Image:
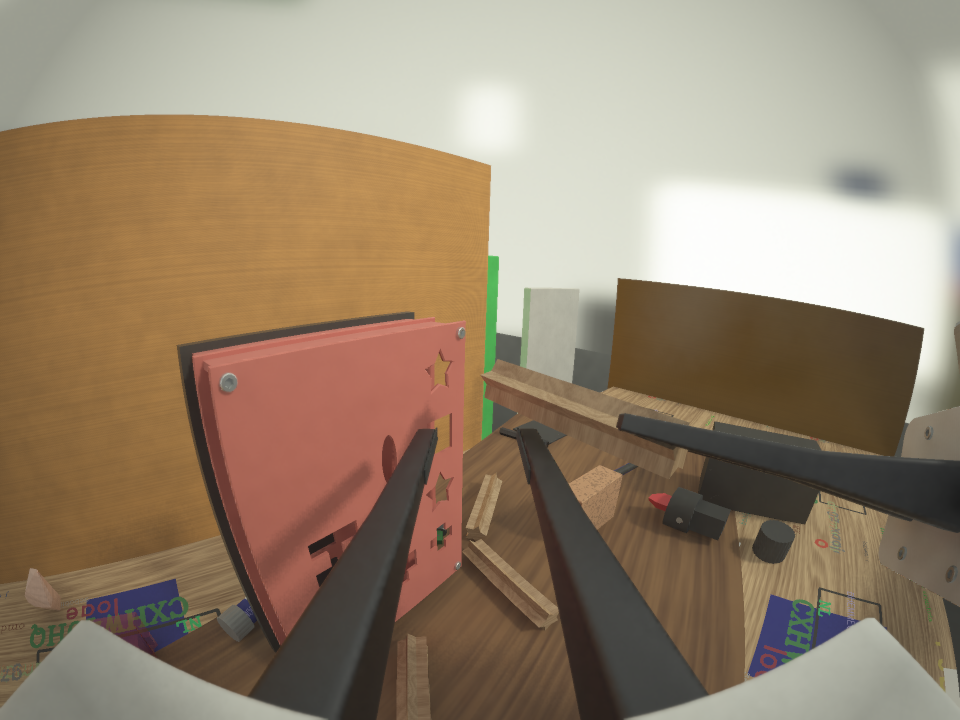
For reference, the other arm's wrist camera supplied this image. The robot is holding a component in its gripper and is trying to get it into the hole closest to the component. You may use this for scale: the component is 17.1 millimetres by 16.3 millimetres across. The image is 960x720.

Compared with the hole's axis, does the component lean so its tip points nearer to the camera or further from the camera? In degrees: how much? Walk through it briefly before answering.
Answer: If it were straight, the component would be seen about 60° from end-on
It's seen about 44° from end-on
Its back end leans 60 - 44 = 16° nearer to the camera, so its tip points further from the camera
Answer: further, 16 deg
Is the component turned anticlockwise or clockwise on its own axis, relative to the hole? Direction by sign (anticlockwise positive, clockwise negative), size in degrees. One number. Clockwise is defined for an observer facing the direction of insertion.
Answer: -3
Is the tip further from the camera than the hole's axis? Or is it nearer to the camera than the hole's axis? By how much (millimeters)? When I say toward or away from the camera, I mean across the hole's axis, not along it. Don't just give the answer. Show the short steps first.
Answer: Tip at (495,379), hole at (440,372)
Gap along the axis ≈ 32.1 mm
Pushed straight in, it lands at (437,367)
Its miss has a component of 3.6 px nearer to the camera
Scale that way ≈ 1.31 px/mm
Offset = 3.6 / 1.31 = 2.7 mm
Answer: nearer, 2.7 mm
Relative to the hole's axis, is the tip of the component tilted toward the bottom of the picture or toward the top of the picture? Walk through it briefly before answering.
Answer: Tip at (495,379)
50 mm back along its center line: (590,416)
If it were straight, that would be at (609,403)
The difference has a component of 16.2 px toward the bottom of the picture
At about 2.83 px/mm, that's 16.2 / 2.83 = 5.7 mm
Its back end leans asin(5.7 / 50) = 7° that way, so its tip points toward the top of the picture
Answer: up
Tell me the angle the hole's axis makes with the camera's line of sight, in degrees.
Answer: 52 deg
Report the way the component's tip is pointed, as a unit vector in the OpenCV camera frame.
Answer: [-0.61, -0.21, 0.76]
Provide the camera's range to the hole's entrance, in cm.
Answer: 18.3 cm
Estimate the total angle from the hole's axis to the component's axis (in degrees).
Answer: 18 deg
